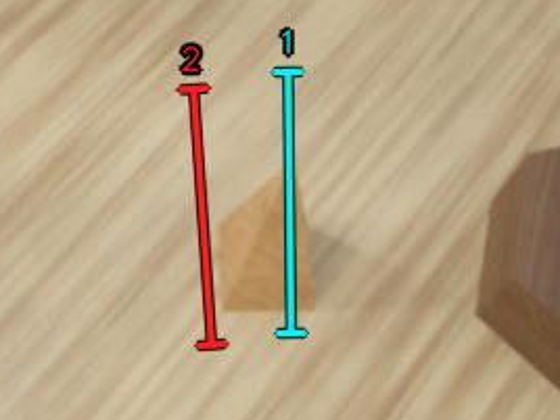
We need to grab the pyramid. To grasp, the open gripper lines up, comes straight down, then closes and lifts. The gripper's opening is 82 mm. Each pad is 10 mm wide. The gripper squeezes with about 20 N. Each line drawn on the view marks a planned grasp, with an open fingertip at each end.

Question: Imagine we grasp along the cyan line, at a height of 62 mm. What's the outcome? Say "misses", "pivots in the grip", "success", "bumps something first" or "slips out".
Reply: success
